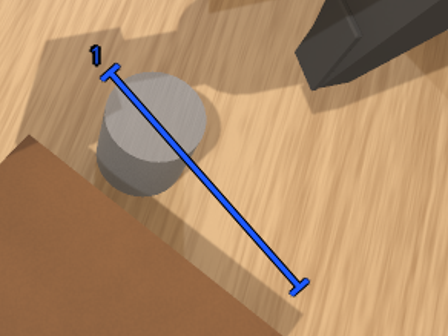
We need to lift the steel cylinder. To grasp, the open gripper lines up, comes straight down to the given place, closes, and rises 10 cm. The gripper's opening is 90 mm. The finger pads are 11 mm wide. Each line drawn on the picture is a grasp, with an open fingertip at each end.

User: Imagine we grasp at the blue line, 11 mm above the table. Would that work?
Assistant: Yes.
